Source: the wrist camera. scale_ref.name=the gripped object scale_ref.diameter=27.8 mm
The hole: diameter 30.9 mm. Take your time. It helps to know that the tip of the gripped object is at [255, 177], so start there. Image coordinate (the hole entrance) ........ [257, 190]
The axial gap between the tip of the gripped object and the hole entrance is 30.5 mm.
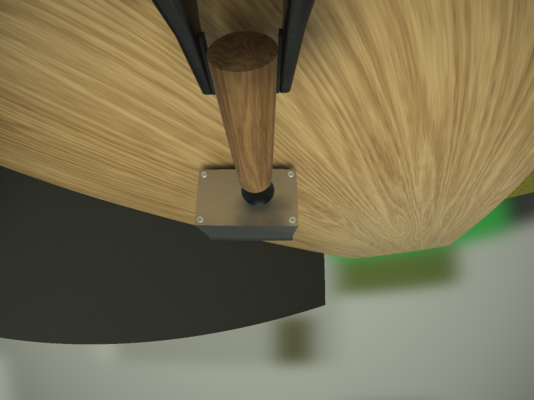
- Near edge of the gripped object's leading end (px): [256, 192]
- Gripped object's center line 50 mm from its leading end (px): [251, 145]
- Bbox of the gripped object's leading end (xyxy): [238, 162, 272, 192]
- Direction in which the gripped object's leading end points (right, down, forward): [0.00, 0.31, 0.95]
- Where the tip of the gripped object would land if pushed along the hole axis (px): [256, 190]
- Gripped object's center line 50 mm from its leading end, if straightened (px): [251, 145]
